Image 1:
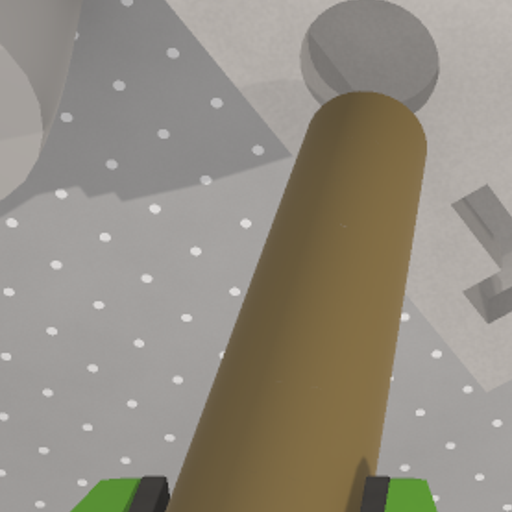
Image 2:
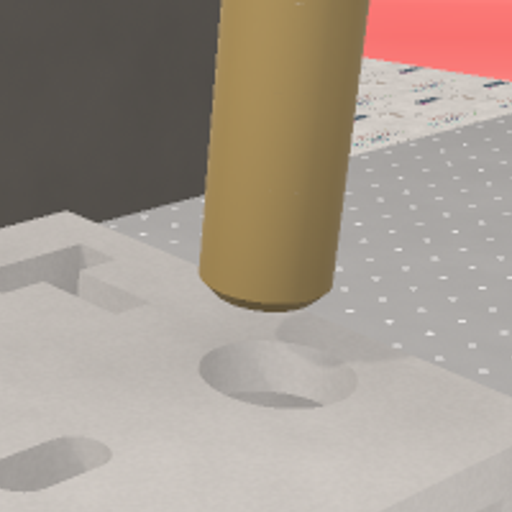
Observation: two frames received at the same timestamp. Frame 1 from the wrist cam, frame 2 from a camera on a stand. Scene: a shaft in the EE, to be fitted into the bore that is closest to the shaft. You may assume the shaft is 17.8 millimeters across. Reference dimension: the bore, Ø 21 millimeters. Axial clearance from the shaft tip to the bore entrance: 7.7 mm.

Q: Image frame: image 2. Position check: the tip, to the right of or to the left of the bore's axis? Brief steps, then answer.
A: Tip at (264, 291), bore at (278, 373)
Gap along the axis ≈ 7.7 mm
Pushed straight in, it lands at (258, 345)
Its miss has a component of 22.7 px to the left
Scale that way ≈ 7.51 px/mm
Offset = 22.7 / 7.51 = 3.0 mm
=> Left

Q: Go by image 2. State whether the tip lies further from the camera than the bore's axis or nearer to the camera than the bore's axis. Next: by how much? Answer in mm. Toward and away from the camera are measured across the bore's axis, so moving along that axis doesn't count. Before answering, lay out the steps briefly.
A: Image 2: tip at (264, 291), bore at (278, 373)
Image 1: tip at (368, 140), bore at (369, 63)
Let g be the gap along the axis, d the offset away from image 2's camera, and s the offset to the right in image 2
s ≈ -3.0 mm
In image 2 it looks 10.4 mm out along the axis: 0.91 g + 0.41 d = 10.4
In image 1 it looks 10.9 mm out along the axis: 0.41 g + 0.91 d - 0.01 s = 10.9
Solving: g = 7.6 mm, d = 8.5 mm
=> Further, 8.5 mm
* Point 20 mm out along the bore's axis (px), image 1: (352, 122)
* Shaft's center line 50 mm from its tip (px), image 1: (313, 346)
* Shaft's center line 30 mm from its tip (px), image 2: (289, 60)
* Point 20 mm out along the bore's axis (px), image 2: (295, 225)
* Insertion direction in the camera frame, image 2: [-0.07, 0.82, 0.56]
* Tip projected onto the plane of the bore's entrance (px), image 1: (373, 117)
